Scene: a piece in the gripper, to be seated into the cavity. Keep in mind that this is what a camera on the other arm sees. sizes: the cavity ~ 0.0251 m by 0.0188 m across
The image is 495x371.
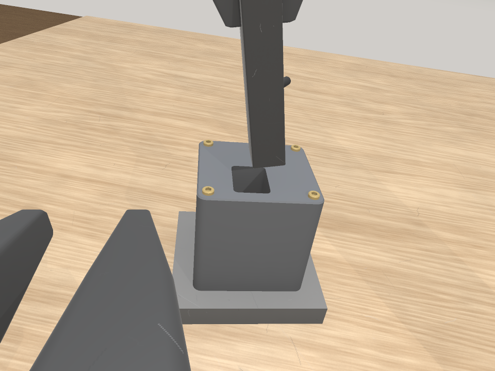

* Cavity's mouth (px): [250, 179]
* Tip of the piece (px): [266, 156]
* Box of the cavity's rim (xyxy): [231, 165, 271, 193]
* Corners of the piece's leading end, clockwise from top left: [248, 148], [278, 145], [285, 165], [252, 168]
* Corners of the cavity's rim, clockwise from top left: [231, 165], [265, 167], [271, 193], [233, 192]
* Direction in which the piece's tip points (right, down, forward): [0.07, 0.85, 0.53]
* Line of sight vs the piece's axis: 62°
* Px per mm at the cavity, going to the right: 1.9
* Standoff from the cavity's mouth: 13.9 mm
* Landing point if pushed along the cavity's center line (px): [262, 179]
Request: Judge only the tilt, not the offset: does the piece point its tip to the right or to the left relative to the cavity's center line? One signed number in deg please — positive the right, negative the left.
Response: 10
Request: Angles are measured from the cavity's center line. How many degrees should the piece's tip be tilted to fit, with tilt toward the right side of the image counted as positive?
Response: -10°
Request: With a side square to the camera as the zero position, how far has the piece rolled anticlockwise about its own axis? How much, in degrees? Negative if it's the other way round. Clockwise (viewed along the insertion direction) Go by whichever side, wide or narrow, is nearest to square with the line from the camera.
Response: 6
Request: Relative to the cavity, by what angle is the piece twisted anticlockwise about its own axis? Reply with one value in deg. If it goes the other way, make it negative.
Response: 0
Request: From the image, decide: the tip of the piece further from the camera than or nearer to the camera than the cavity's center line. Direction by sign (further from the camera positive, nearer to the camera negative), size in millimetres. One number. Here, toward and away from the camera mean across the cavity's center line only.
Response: 1.1
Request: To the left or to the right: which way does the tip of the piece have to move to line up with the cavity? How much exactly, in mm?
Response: 6.6 mm left
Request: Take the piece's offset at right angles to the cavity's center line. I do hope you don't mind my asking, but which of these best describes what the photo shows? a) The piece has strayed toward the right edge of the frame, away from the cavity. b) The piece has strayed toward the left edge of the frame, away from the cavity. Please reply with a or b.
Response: a
